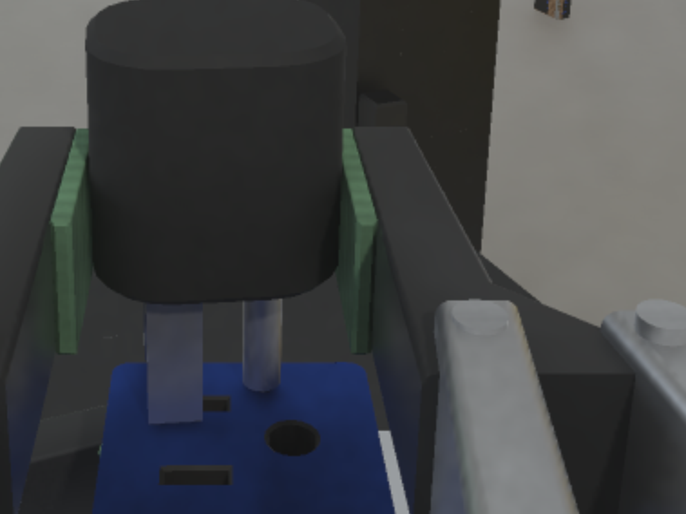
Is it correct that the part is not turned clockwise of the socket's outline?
Yes
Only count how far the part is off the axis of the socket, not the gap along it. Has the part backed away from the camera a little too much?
Yes
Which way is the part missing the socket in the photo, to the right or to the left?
It's missing it to the left.
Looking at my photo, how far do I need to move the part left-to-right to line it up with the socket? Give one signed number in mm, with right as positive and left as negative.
+3 mm
